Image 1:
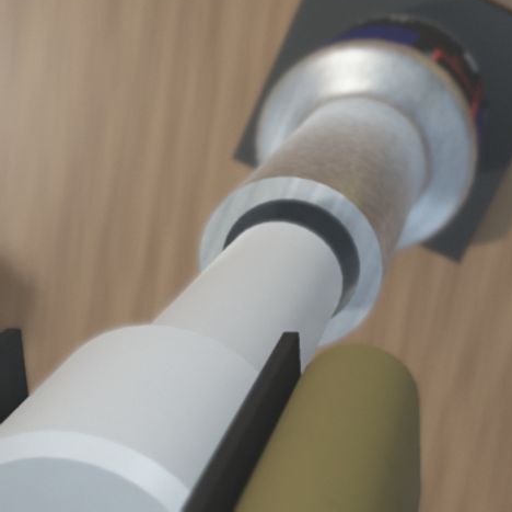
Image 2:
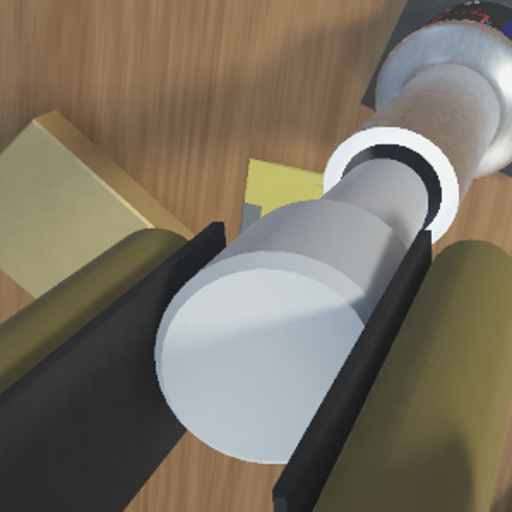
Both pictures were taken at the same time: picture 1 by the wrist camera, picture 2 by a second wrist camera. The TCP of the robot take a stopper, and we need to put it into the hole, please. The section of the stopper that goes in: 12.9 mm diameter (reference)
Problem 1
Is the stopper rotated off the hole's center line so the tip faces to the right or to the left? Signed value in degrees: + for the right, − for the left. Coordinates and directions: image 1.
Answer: 4

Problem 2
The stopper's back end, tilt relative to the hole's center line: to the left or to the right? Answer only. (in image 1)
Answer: left

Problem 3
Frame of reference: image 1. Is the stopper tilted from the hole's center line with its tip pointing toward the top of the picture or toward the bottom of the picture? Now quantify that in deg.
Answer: 4° up

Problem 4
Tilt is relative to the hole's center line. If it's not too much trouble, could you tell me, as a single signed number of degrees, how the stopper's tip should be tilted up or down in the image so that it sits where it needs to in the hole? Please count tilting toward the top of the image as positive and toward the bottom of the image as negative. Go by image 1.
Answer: -4°
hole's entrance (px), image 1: (290, 264)
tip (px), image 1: (283, 277)
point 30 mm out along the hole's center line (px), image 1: (182, 428)
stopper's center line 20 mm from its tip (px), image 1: (198, 397)
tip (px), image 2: (383, 201)
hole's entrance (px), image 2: (391, 192)
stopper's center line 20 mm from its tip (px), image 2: (337, 268)
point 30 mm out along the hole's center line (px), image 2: (296, 319)
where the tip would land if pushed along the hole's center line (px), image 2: (390, 192)
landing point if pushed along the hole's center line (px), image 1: (291, 264)
